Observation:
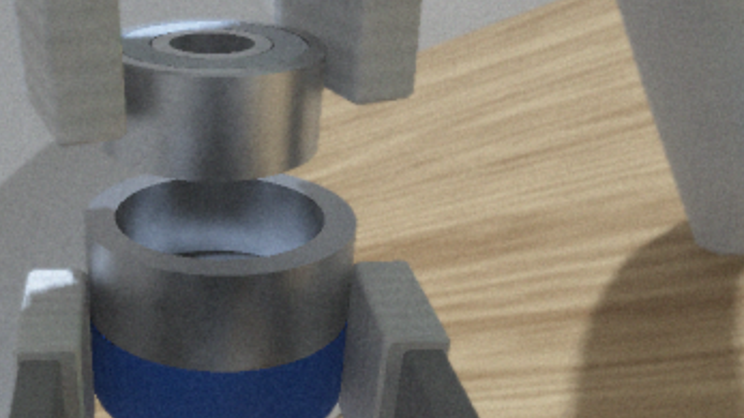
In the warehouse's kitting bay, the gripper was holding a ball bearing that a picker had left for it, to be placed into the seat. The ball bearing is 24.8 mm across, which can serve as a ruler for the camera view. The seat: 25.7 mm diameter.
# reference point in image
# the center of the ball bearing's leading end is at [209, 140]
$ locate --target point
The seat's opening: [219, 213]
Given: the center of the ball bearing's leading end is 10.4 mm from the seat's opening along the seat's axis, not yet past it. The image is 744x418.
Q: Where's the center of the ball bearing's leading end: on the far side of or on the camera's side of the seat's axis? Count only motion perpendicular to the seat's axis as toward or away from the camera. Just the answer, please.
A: Camera's side
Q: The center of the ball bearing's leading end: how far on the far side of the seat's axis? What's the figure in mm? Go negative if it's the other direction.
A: -2.8
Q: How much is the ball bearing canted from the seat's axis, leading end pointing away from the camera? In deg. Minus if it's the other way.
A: +1
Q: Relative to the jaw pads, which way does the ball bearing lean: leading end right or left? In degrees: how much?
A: Left, 2°
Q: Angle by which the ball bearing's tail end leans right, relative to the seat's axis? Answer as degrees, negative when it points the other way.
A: +1
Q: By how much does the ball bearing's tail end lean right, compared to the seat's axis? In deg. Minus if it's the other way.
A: +1
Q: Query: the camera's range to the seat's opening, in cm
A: 10.9 cm
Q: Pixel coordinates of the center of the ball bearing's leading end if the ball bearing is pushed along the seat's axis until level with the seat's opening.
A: [207, 222]
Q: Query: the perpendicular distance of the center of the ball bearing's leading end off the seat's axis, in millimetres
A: 3.1 mm
